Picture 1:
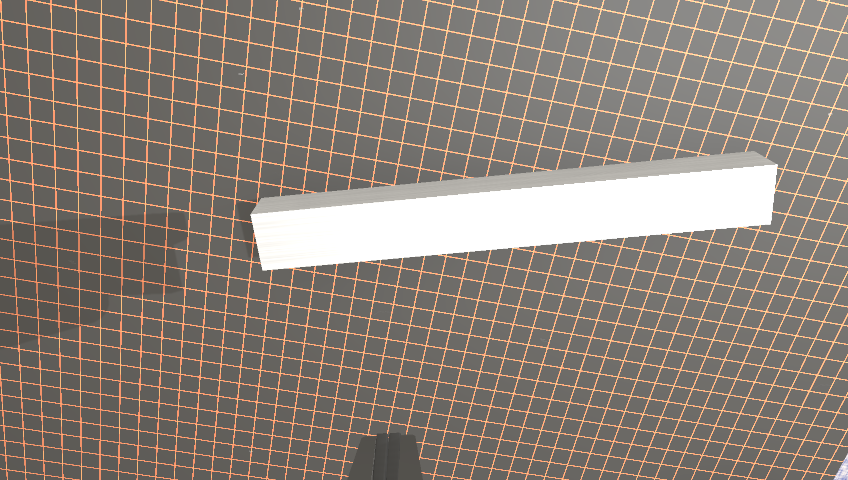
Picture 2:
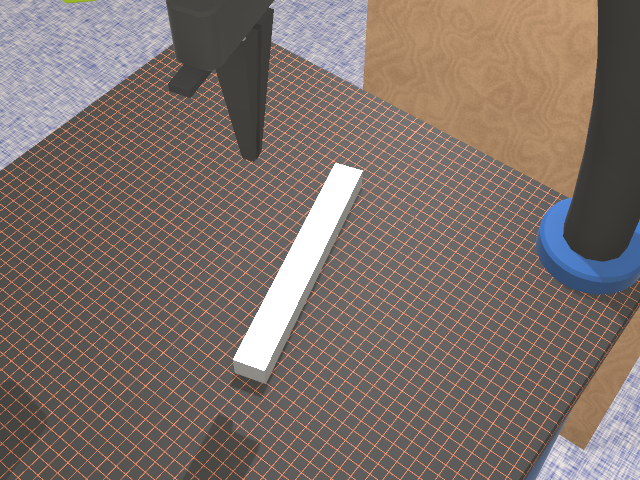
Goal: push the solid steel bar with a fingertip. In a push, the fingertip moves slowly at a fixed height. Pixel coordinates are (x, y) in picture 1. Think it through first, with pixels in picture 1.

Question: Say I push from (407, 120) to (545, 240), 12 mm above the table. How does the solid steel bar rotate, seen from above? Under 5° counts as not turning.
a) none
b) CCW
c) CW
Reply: Center of mass: (508, 210)
Looking along the push, its line passes 1 mm left of the center of mass.
That leaves almost no lever to turn it.
Answer: a
